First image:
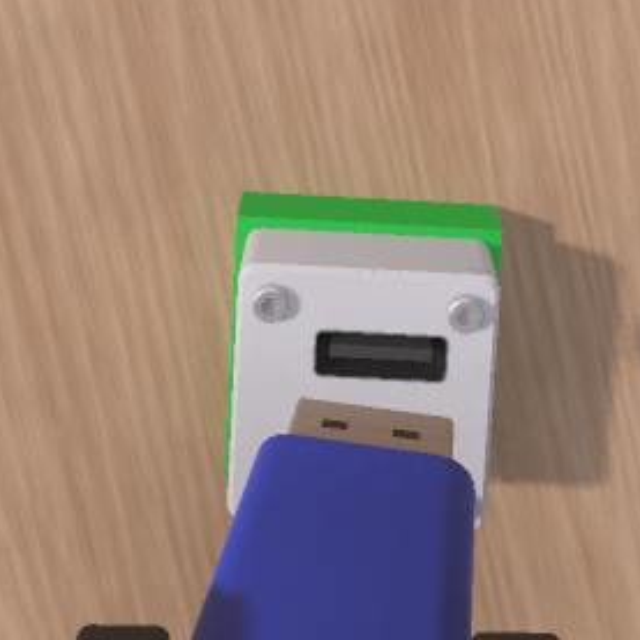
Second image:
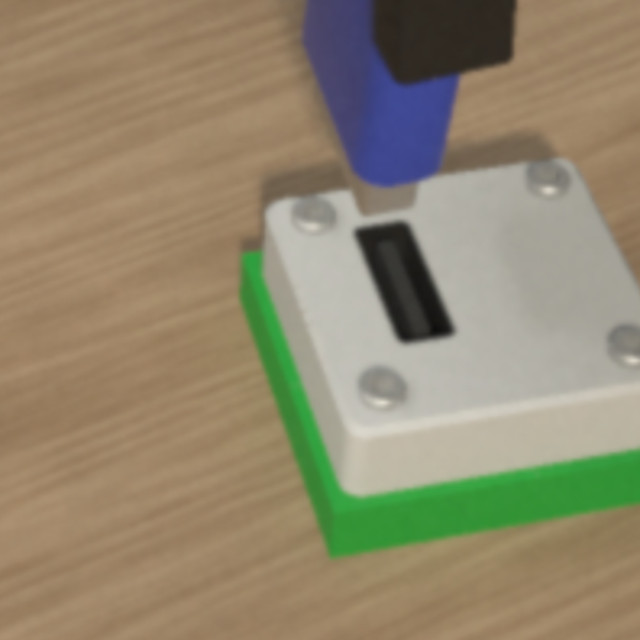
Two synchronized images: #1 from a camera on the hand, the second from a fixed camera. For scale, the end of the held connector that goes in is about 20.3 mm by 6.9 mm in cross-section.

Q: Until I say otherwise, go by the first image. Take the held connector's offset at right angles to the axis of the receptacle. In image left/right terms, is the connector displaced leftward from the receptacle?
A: Yes
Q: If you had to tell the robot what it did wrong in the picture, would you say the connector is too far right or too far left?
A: I'd say it's too far left.
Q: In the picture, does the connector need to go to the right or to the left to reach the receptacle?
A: It needs to go to the right.
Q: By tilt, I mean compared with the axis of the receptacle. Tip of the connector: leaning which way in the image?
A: Right
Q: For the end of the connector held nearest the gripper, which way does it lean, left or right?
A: left
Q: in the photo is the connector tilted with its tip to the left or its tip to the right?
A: right
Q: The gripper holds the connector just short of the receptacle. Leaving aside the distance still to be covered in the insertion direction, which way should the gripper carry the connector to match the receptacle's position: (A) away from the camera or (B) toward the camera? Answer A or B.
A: A
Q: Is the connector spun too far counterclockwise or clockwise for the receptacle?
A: Counterclockwise
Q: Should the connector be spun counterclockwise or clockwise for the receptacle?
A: Clockwise
